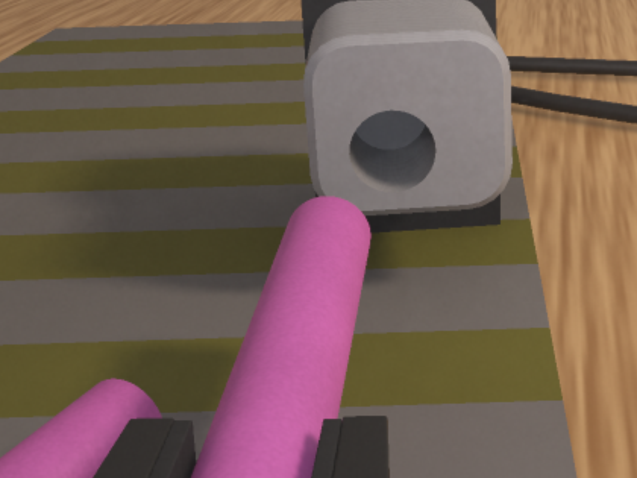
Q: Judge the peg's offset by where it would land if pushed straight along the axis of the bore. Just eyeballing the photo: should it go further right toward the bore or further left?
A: It should go further right.
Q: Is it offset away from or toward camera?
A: Away
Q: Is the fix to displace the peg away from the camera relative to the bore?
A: No
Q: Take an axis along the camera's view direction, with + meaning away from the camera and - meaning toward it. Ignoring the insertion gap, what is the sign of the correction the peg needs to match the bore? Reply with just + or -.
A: -
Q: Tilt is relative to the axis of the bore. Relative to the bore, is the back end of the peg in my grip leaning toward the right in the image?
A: No
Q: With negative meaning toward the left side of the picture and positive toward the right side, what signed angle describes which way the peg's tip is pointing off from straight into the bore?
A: +5°
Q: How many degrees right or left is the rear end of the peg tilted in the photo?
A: 5° left.
